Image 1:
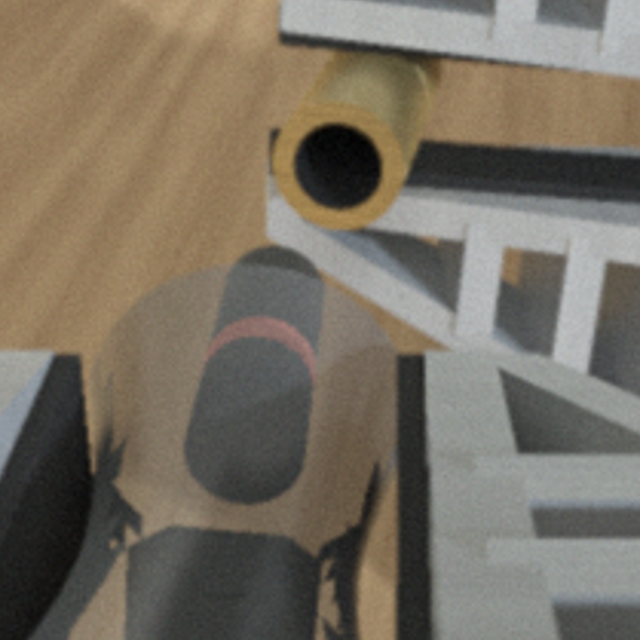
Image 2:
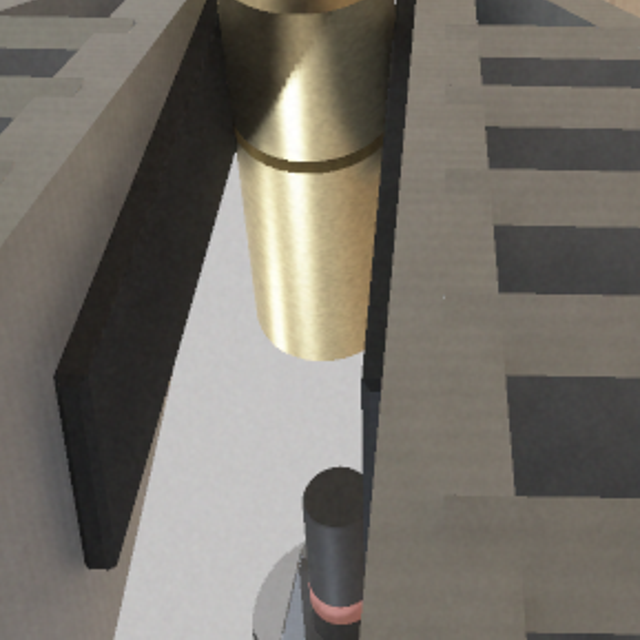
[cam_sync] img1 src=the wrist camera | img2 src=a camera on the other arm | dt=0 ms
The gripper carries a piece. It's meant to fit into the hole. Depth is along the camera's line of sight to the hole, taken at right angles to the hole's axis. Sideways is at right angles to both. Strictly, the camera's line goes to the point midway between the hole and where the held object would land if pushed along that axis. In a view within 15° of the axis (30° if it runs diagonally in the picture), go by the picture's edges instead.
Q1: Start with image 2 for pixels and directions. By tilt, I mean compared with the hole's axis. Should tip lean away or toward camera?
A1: toward
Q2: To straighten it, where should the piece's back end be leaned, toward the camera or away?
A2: It should be leaned away from the camera.
